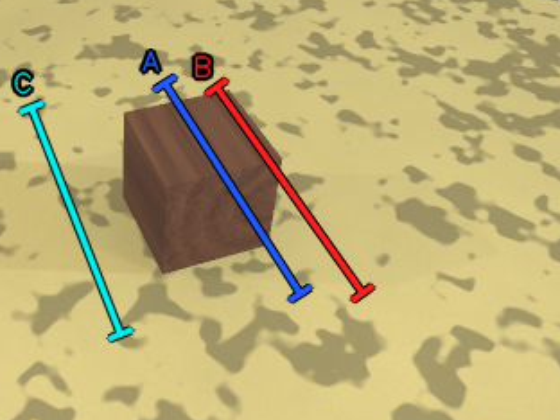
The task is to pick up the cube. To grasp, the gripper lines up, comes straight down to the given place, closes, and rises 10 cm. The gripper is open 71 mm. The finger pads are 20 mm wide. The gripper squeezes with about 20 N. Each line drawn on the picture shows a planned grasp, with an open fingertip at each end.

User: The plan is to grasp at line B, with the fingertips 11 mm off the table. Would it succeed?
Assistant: Yes
